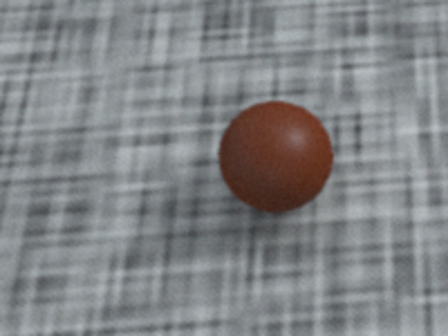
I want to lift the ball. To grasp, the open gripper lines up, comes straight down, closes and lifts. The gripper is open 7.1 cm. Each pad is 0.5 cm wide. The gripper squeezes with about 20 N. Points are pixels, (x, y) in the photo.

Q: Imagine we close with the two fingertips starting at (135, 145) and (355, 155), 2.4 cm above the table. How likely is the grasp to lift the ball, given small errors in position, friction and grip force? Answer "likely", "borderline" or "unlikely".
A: borderline
